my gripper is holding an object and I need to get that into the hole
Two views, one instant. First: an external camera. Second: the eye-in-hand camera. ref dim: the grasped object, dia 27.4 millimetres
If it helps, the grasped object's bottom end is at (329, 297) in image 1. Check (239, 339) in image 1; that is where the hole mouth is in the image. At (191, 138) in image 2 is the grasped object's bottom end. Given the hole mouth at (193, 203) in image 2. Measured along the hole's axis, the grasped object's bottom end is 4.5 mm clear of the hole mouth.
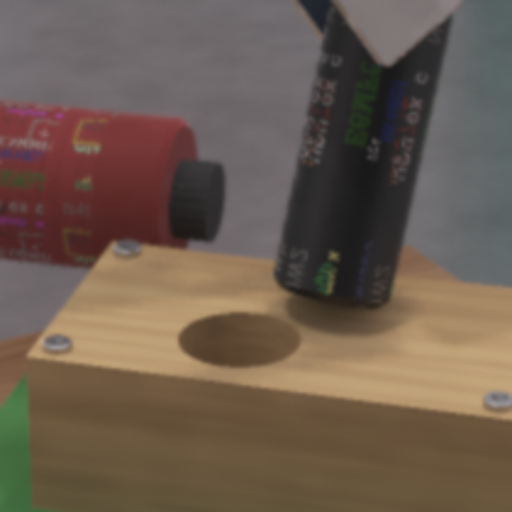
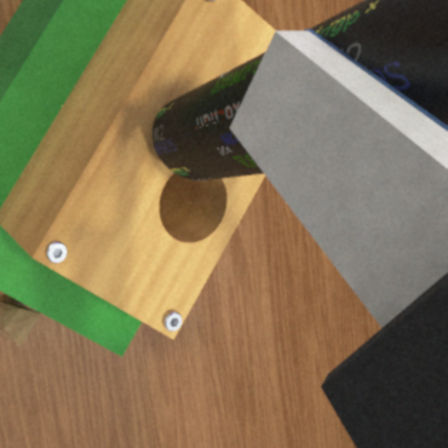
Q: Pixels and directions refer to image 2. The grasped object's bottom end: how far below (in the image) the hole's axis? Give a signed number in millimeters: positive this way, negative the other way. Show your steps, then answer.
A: Tip at (191, 138), hole at (193, 203)
Gap along the axis ≈ 4.5 mm
Pushed straight in, it lands at (181, 136)
Its miss has a component of 61.1 px toward the top of the picture
Scale that way ≈ 2.95 px/mm
Offset = 61.1 / 2.95 = 20.7 mm
Final answer: -20.7
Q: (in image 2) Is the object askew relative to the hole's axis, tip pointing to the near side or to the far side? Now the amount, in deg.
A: 18 degrees to the far side
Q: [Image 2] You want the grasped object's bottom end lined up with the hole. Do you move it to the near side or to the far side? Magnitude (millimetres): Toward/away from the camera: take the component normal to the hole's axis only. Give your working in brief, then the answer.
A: Image 2: tip at (191, 138), hole at (193, 203)
Image 1: tip at (329, 297), hole at (239, 339)
Let g be the gap along the axis, d the offset away from image 2's camera, and s the offset downward in image 2
s ≈ -20.7 mm
In image 2 it looks -6.7 mm out along the axis: 0.7 g + 0.71 d + 0.06 s = -6.7
In image 1 it looks 9.7 mm out along the axis: 0.89 g - 0.45 d - 0.01 s = 9.7
Solving: g = 4.5 mm, d = -12.1 mm
Final answer: 12.1 mm to the far side
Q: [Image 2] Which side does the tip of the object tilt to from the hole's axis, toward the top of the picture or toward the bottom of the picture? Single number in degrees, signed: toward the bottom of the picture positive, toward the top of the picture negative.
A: 12
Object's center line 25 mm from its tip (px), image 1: (353, 188)
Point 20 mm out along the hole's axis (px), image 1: (239, 258)
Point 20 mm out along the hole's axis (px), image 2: (244, 222)
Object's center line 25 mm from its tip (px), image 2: (238, 124)
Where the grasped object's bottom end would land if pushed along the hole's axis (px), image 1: (328, 314)
